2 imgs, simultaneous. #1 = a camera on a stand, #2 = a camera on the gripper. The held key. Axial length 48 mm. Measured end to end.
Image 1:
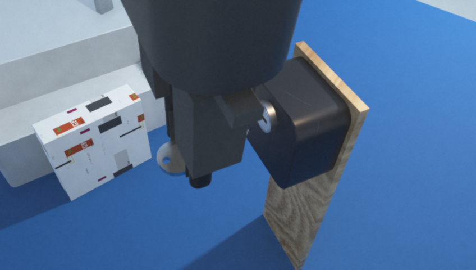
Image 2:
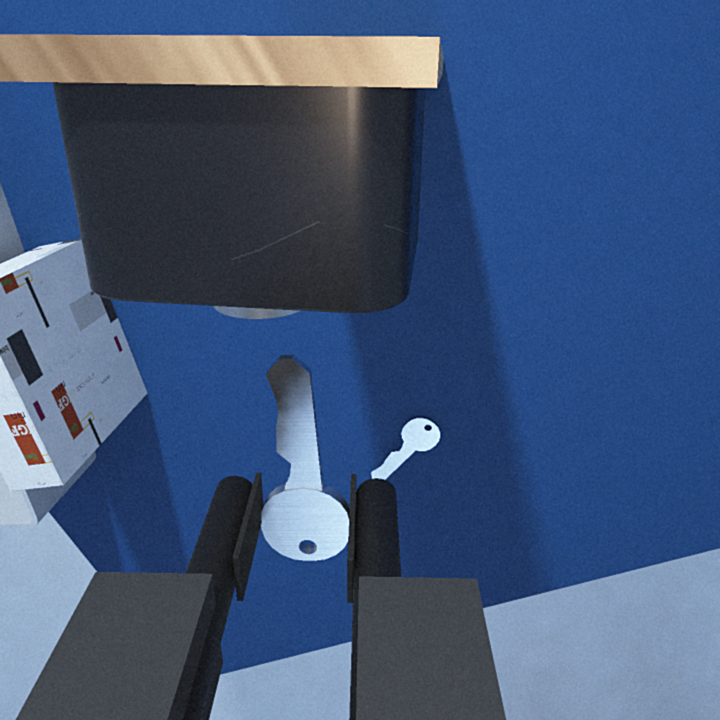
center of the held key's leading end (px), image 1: [246, 129]
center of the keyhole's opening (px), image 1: [262, 117]
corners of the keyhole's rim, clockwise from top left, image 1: [258, 110], [267, 121], [266, 124], [258, 113]
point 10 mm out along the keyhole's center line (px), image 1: [245, 122]
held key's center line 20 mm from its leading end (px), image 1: [212, 143]
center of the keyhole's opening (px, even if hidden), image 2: [262, 301]
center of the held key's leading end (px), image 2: [286, 357]
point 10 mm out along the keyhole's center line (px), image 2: [265, 352]
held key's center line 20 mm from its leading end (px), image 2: [297, 447]
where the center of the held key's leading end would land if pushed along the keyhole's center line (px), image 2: [283, 300]
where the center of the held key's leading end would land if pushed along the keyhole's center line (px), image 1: [266, 123]
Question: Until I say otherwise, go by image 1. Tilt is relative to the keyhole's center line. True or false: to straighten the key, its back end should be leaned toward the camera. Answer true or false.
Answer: false
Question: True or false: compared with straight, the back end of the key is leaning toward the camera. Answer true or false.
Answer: true
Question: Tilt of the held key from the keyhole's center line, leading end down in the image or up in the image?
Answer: up
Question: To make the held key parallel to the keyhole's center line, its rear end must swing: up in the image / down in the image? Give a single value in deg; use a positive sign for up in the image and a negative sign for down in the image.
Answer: 3.2
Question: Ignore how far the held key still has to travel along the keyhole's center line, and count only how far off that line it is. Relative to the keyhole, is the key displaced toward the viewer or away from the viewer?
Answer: Toward the viewer
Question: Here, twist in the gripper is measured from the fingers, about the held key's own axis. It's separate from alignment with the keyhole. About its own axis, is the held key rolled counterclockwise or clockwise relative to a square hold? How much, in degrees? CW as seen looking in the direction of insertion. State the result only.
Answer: 3.2° counterclockwise
